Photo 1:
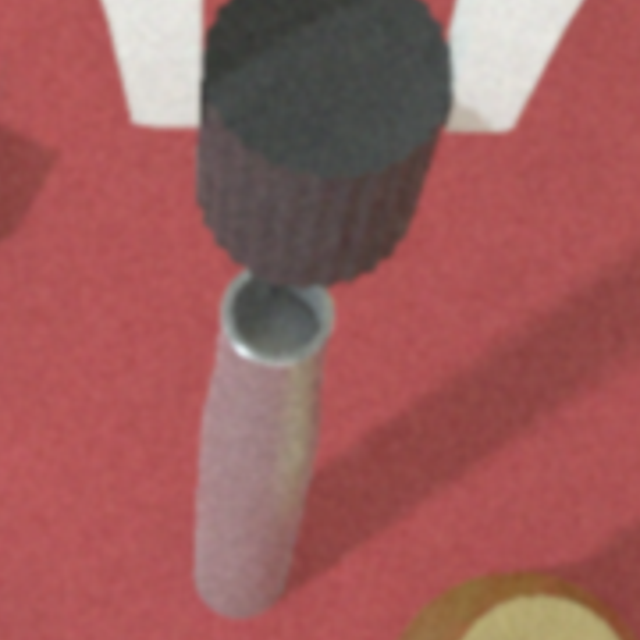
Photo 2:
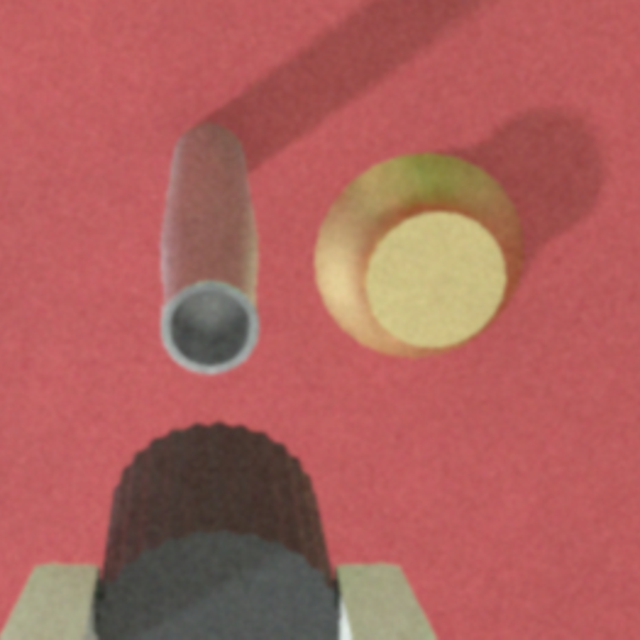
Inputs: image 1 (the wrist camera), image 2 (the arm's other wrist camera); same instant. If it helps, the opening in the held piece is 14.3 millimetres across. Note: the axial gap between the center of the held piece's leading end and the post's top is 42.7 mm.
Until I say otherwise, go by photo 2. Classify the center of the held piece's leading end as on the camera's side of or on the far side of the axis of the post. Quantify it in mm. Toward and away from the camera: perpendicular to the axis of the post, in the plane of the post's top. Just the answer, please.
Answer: 5 mm to the far side
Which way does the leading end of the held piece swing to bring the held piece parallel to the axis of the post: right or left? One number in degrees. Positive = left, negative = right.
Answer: -1
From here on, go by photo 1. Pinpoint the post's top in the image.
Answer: x=277, y=311
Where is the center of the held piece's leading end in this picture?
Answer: x=306, y=186
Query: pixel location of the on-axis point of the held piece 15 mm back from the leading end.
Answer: x=320, y=107
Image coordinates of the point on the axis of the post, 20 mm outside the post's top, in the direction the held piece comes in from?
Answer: x=288, y=237
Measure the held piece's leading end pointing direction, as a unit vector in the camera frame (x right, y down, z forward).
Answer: [-0.06, 0.43, 0.90]
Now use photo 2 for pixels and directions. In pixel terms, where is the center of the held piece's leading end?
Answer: x=214, y=513
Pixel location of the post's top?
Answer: x=210, y=328
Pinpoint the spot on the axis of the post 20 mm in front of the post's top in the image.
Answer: x=210, y=382
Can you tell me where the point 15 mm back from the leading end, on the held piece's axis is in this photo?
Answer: x=216, y=590
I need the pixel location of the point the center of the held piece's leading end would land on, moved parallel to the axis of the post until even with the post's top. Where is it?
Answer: x=212, y=367
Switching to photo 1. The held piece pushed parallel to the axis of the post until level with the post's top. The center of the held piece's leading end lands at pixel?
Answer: x=280, y=356
